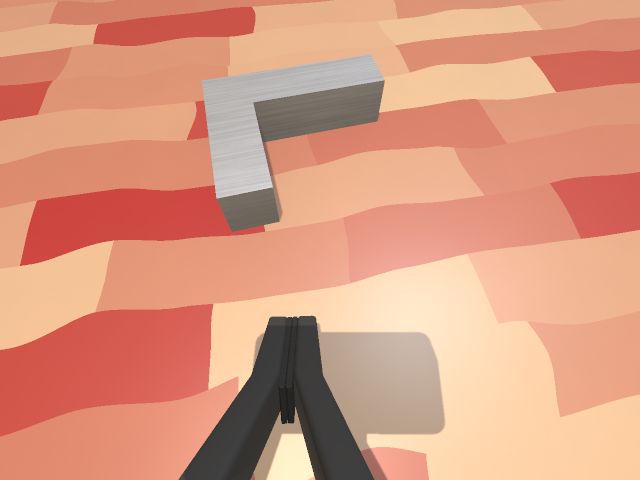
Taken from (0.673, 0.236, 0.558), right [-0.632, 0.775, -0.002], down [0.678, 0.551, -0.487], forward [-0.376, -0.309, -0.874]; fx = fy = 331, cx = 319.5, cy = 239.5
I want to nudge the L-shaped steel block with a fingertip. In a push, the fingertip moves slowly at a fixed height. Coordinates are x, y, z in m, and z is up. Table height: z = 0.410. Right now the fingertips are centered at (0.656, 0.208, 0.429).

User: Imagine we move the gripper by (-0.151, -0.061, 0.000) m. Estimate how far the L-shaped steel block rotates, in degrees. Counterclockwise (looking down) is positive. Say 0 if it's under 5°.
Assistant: 16

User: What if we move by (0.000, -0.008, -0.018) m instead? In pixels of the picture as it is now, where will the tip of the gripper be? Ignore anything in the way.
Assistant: (281, 330)

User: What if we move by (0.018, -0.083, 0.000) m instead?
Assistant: (126, 245)
